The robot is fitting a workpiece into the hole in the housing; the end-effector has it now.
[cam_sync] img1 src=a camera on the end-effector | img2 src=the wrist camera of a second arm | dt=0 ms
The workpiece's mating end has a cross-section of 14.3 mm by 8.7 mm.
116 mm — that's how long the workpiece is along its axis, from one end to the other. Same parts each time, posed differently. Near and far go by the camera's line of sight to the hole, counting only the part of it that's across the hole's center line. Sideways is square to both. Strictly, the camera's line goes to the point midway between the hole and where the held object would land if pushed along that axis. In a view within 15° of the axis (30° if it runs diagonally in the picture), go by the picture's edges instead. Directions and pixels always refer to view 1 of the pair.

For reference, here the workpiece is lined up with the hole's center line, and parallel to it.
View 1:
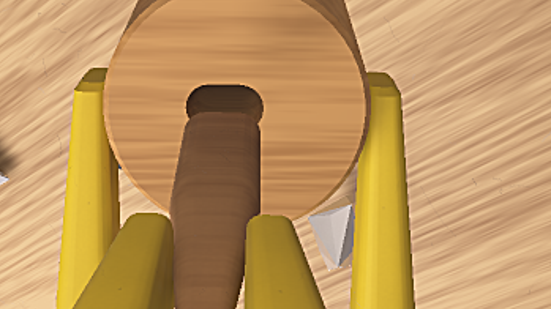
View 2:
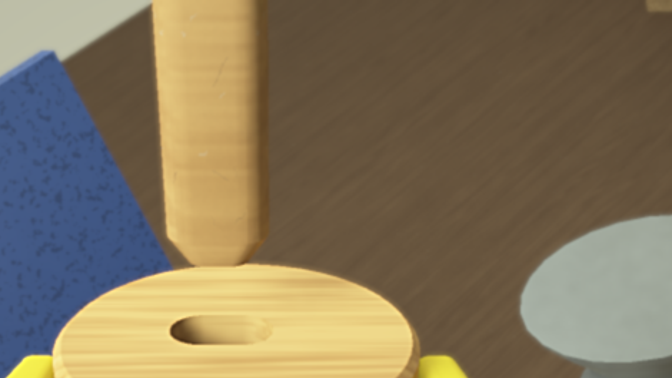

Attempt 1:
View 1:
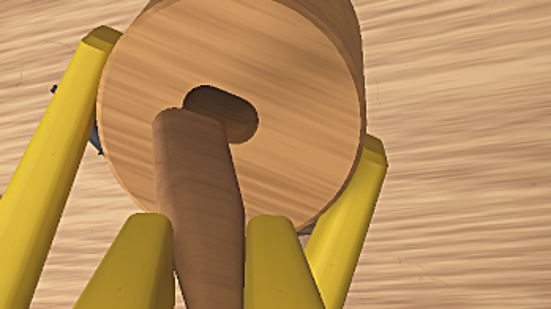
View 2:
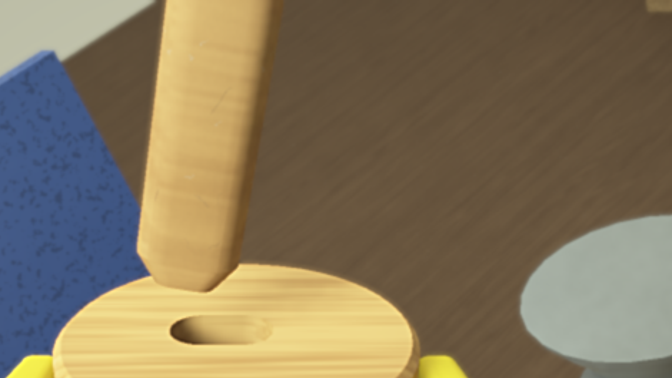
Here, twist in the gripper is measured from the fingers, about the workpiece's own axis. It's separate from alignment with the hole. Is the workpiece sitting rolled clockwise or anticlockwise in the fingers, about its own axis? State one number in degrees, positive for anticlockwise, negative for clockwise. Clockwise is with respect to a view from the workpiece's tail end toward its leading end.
-20.2
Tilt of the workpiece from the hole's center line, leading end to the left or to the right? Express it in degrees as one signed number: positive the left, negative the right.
+10.5
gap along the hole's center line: 8 mm

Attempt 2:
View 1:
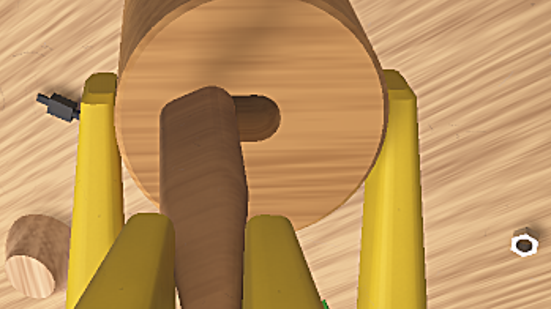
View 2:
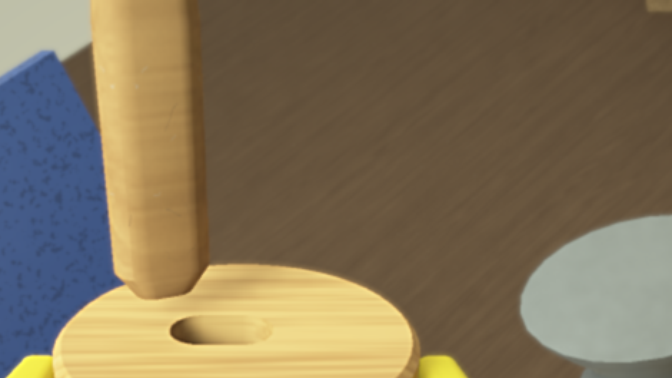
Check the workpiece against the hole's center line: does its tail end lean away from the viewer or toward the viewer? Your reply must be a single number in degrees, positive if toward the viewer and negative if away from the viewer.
0.0
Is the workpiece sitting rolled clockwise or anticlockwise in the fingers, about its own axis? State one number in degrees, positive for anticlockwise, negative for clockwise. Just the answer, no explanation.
+23.3
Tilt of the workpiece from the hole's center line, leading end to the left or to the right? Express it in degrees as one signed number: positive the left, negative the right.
0.0
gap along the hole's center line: 4 mm
